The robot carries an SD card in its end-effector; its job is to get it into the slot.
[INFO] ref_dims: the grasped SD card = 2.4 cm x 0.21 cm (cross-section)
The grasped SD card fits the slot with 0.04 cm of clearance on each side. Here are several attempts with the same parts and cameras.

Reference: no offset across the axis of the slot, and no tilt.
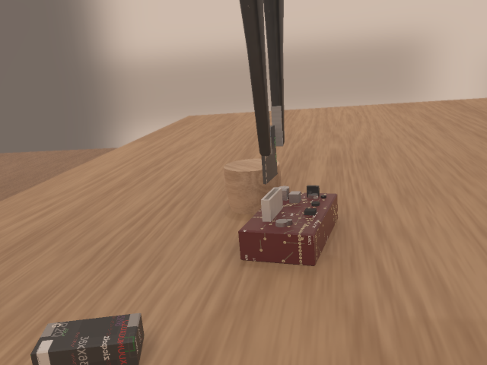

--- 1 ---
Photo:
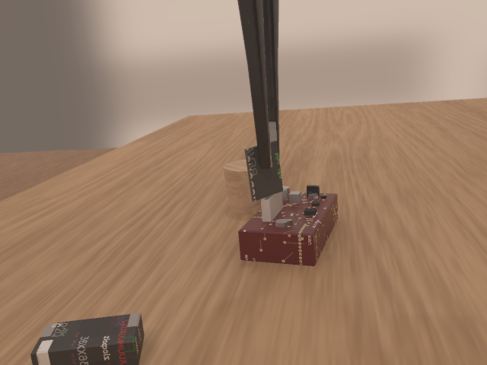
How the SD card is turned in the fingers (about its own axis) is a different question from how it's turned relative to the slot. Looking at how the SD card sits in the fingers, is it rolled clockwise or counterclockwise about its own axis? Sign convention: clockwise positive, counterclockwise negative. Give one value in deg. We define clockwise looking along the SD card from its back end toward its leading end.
31
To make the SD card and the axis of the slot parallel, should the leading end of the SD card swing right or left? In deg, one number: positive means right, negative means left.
-4
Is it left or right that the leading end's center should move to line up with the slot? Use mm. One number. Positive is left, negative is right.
-2.4

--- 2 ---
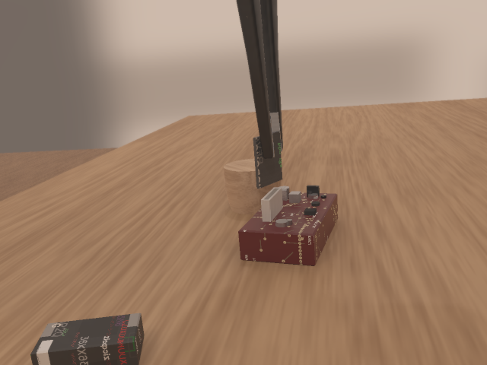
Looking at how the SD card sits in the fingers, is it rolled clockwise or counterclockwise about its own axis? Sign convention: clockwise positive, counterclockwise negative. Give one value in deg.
21
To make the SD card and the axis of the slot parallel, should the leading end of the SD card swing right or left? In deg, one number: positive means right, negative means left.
0
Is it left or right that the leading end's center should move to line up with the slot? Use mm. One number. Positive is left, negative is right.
-0.7

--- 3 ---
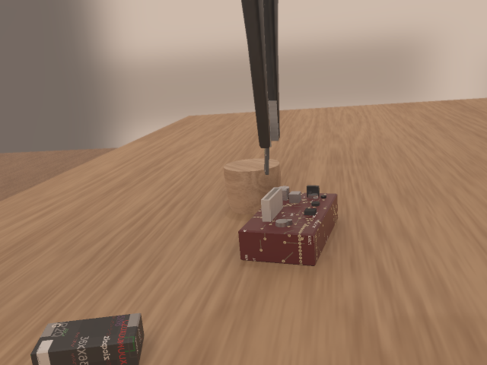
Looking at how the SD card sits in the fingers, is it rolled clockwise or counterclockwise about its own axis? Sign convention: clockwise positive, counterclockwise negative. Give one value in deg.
-17
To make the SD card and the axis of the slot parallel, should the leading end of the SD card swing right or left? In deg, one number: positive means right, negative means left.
5
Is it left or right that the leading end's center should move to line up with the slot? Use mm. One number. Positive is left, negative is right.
-2.5

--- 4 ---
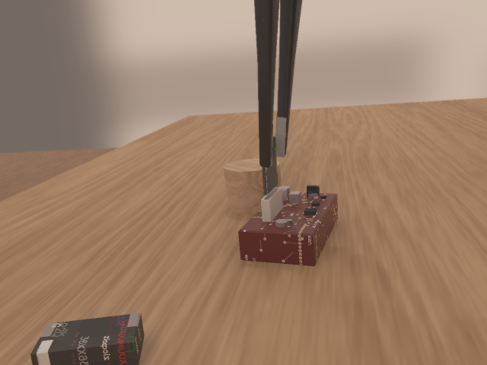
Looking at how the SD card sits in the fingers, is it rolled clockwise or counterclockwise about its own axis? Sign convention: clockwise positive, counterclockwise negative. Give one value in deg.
-2
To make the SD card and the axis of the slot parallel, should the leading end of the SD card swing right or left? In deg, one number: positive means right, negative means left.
0
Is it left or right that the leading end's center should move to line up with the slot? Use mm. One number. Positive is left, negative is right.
-0.1

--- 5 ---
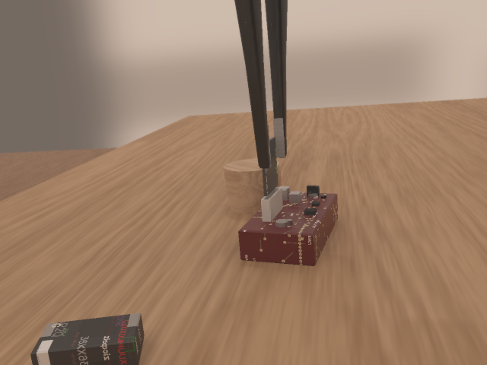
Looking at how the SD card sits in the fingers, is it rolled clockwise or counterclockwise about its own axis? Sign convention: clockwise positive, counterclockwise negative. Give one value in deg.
-4
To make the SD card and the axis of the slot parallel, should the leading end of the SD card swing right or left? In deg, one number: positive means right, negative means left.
0
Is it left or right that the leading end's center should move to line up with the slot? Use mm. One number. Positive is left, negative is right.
-0.1

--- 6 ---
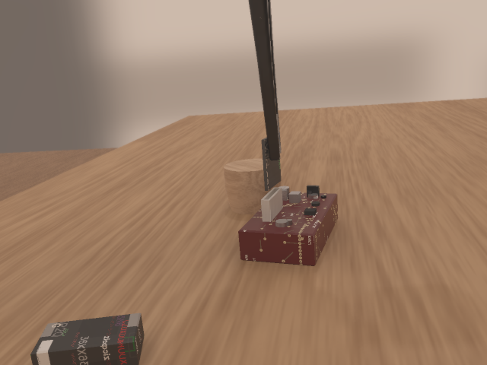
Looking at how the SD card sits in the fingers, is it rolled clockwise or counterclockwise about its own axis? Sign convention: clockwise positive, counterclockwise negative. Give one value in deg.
18
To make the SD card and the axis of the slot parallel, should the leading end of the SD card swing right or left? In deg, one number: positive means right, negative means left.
0
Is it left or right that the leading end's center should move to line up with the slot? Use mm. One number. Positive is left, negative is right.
1.4

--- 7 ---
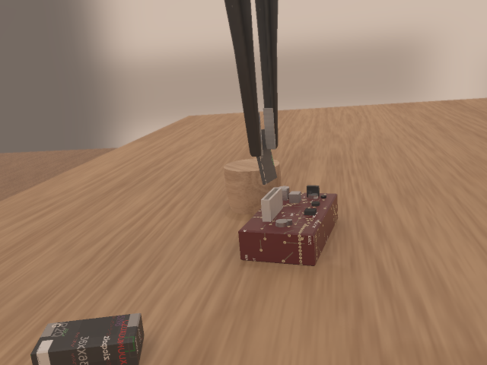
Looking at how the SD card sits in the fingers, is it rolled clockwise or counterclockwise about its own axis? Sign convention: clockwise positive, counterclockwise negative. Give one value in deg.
-11
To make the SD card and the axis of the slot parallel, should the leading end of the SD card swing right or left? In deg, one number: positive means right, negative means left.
-9
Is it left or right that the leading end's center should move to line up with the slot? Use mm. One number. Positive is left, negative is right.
-0.3
